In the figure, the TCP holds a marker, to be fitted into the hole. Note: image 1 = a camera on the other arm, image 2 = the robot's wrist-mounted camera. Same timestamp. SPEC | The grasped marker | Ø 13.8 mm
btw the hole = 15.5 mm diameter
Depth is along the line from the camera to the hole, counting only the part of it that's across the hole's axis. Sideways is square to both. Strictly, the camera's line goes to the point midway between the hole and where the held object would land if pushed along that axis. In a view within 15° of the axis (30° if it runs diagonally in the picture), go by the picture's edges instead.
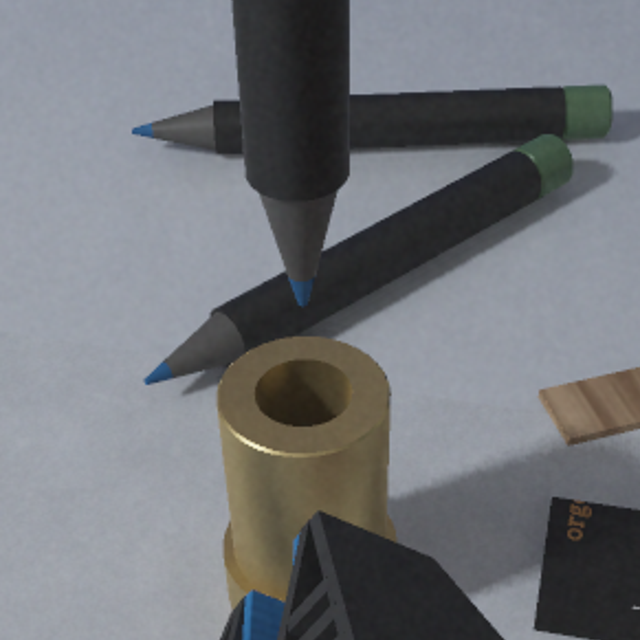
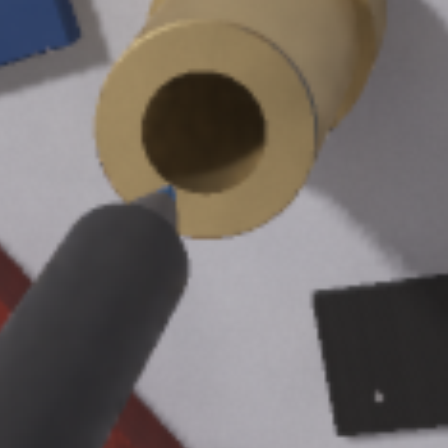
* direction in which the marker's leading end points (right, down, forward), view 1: [0.02, 0.66, 0.75]
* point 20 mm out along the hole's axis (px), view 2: [168, 191]
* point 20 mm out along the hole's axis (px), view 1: [299, 291]
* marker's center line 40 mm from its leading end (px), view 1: [292, 42]
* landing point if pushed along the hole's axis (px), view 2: [200, 138]
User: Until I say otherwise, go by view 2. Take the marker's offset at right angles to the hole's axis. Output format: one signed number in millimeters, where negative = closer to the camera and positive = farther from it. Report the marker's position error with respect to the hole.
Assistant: 0.7
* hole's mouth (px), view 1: [303, 392]
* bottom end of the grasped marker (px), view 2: [169, 191]
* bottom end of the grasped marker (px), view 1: [302, 303]
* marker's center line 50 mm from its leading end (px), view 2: [56, 378]
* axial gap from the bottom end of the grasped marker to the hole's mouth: 18.2 mm
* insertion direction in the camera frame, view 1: [0.02, 0.66, 0.75]
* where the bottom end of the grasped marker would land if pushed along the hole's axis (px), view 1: [306, 394]
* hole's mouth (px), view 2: [203, 133]
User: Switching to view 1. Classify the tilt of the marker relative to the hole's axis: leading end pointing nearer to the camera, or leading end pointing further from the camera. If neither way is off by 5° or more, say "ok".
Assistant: ok
